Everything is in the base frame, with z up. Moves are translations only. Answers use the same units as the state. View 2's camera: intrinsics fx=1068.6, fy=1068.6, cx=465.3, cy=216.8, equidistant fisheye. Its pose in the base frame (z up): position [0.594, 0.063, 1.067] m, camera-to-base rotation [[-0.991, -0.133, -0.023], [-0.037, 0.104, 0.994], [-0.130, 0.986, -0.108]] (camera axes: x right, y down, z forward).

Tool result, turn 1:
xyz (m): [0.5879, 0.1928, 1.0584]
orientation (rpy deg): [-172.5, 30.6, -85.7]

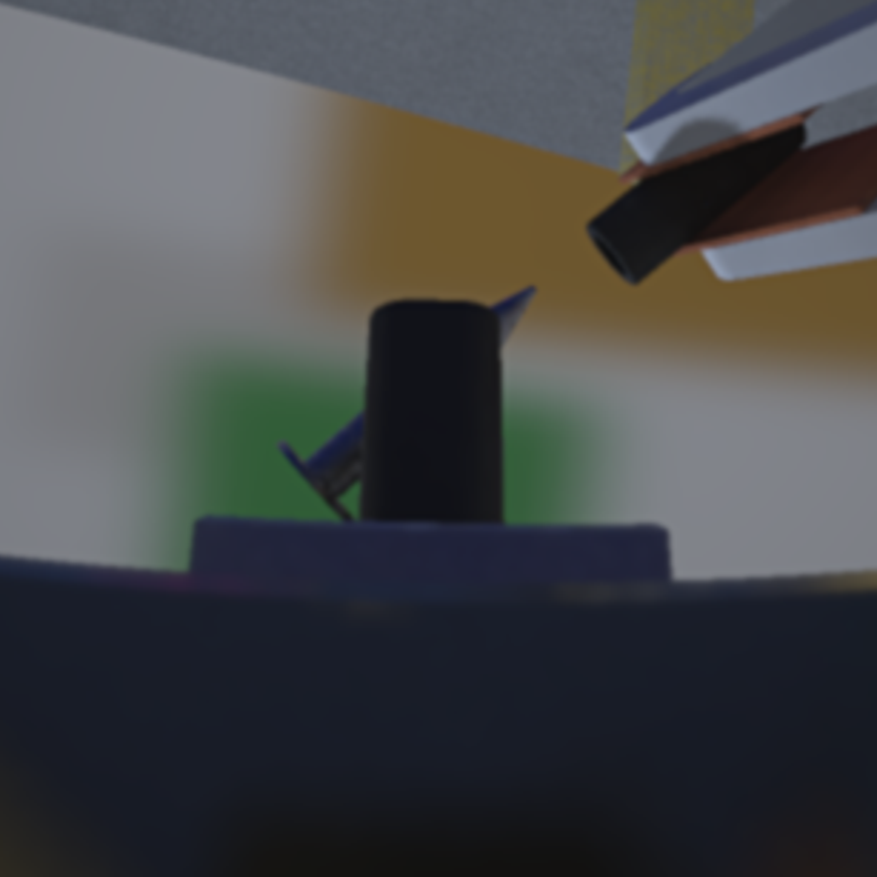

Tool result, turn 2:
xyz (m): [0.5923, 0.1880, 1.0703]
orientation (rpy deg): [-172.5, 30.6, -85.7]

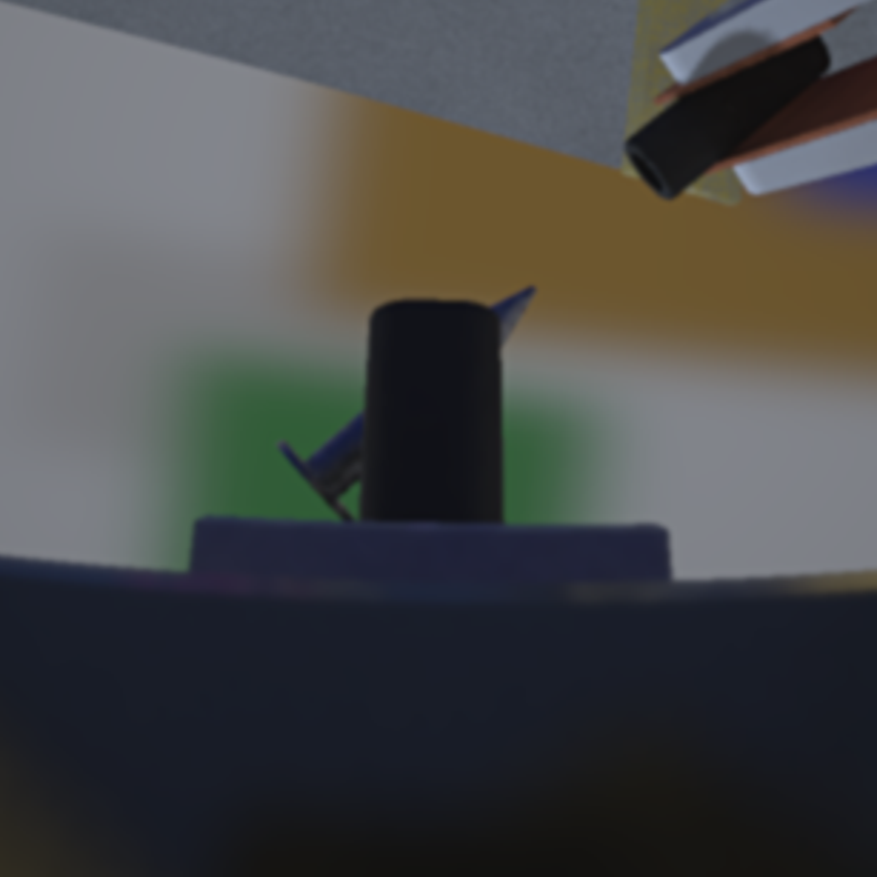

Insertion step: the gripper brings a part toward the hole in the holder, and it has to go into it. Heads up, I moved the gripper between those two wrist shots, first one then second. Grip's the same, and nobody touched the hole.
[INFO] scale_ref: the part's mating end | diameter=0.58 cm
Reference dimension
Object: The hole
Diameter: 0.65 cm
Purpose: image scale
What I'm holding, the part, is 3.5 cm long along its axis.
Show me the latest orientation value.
[-172.5, 30.6, -85.7]
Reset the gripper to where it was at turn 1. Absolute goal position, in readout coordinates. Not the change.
[0.5879, 0.1928, 1.0584]
